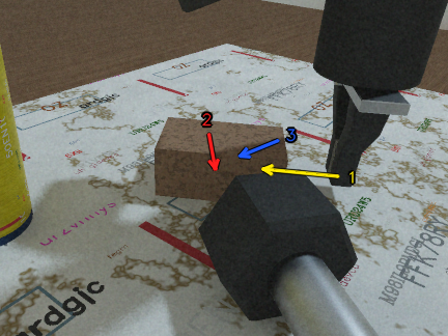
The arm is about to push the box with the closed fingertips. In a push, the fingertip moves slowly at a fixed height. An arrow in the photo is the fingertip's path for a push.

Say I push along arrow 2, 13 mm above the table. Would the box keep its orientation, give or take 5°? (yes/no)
no
